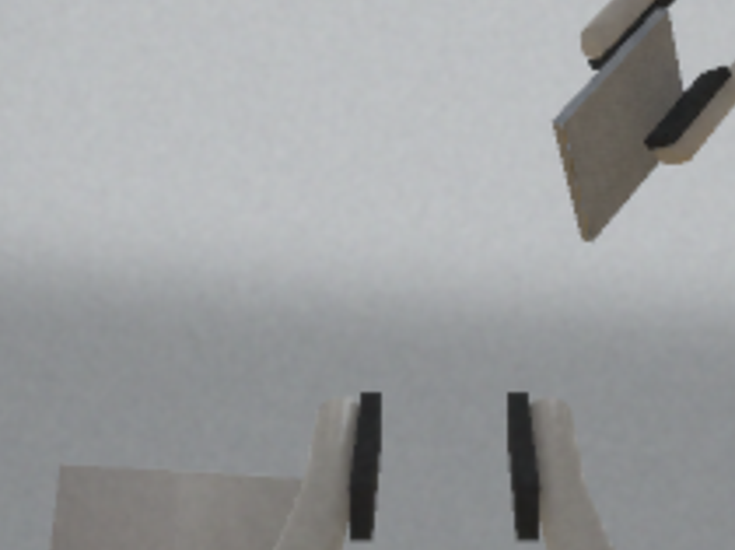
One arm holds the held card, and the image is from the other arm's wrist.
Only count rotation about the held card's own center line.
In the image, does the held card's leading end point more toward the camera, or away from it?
toward
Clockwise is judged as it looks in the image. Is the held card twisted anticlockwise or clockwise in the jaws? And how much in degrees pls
clockwise, 28.3°
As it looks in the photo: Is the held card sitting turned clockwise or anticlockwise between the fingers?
clockwise
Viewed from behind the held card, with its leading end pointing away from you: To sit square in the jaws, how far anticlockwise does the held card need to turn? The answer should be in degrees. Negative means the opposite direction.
-28.3
